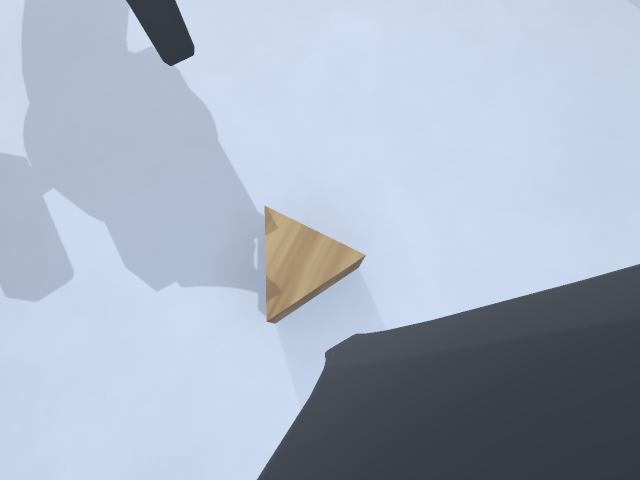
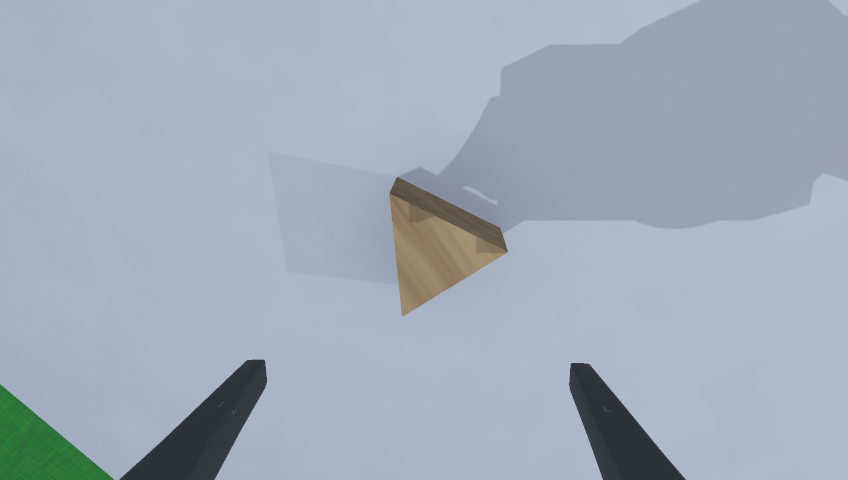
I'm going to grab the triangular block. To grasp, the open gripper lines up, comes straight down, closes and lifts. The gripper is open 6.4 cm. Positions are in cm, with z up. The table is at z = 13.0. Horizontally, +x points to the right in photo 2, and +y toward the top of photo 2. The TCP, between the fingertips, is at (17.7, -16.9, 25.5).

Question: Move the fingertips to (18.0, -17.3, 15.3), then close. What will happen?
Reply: It's held firmly, and lifts cleanly.

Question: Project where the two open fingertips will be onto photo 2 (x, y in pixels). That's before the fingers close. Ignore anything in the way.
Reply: (353, 246) and (521, 247)

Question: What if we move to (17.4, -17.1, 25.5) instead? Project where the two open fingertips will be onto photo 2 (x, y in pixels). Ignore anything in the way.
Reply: (250, 378) and (551, 382)

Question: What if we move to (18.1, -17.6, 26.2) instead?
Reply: (275, 420) and (594, 424)

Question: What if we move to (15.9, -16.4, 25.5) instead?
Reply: (177, 346) and (481, 349)

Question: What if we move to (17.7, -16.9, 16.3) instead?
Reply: (342, 243) and (518, 244)

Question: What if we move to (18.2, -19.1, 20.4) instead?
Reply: (335, 351) and (545, 353)

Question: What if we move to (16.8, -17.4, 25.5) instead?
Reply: (226, 390) and (524, 394)

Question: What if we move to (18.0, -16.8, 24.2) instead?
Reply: (295, 337) and (572, 339)
